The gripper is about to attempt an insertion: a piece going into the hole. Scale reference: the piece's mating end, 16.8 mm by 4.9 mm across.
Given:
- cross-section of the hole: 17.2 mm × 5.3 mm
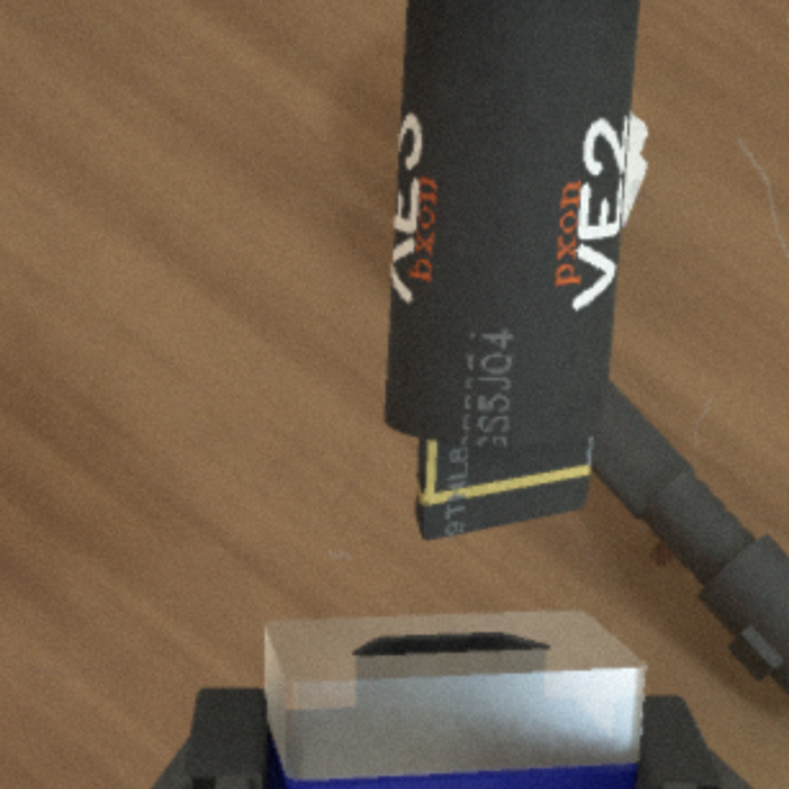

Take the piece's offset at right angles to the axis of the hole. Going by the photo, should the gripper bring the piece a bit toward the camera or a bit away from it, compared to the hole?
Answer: A bit away from the camera, 12.4 mm.
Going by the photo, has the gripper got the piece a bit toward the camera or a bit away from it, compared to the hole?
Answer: A bit toward the camera, 12.4 mm.
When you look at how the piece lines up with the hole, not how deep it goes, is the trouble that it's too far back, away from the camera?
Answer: No
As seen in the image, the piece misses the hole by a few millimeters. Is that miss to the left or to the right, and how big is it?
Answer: To the right, 3.1 mm
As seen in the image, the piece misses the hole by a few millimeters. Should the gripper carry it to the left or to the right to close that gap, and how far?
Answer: To the left, 3.1 mm
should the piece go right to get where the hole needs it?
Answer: no
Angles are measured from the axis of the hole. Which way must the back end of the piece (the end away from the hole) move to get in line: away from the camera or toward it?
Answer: Away from the camera
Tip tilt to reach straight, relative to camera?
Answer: 5° toward the camera.
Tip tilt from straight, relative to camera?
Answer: 5° away from the camera.
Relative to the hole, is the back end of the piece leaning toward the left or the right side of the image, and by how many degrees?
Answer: Toward the right side, 2 degrees
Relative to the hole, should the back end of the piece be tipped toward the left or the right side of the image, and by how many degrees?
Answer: Toward the left side, 2 degrees
